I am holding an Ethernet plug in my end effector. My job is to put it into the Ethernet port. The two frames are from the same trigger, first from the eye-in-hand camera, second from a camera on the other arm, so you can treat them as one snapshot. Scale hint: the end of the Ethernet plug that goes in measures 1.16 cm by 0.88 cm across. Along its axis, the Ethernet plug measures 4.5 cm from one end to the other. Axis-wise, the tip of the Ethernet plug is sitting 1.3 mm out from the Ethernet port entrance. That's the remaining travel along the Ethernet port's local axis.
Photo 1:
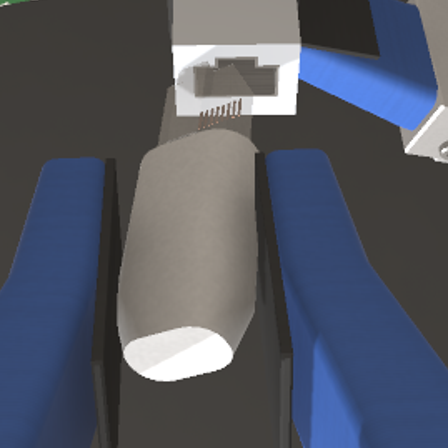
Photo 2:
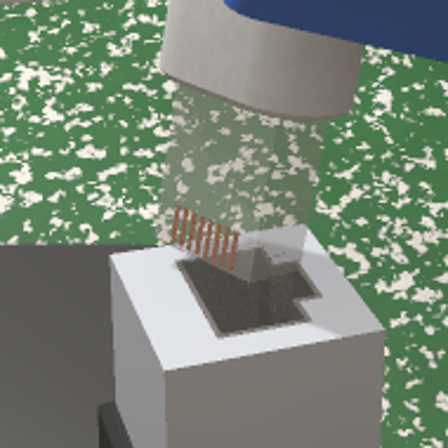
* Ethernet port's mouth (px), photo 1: (236, 81)
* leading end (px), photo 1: (210, 89)
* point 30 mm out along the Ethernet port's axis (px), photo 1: (243, 267)
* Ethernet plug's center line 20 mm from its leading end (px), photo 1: (198, 190)
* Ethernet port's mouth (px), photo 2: (241, 290)
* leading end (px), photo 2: (225, 255)
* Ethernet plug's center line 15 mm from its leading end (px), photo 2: (253, 91)
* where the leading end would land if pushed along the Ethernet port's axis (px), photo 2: (225, 268)
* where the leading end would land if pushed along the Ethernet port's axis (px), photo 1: (210, 82)
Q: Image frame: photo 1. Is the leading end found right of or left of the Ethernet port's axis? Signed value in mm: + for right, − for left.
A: -4
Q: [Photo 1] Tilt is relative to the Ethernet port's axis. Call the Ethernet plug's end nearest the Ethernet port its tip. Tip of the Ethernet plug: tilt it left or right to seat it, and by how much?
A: Left by 5.4°
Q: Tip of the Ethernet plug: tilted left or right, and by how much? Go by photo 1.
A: Right by 5.4°
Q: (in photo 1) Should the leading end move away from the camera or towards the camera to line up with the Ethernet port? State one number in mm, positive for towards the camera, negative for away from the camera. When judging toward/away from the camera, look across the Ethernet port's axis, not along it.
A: 0
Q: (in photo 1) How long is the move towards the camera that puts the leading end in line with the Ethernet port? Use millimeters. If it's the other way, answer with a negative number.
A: 0
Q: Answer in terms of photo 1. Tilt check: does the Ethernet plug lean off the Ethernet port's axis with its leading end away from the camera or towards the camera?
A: away
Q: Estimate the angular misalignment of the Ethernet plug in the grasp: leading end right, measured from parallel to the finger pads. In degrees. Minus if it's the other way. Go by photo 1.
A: 7.8
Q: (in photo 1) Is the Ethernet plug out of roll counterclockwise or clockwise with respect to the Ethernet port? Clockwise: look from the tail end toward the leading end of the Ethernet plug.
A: counterclockwise
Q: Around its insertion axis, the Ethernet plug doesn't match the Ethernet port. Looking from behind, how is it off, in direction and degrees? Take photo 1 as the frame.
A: Counter-clockwise by 29.3°
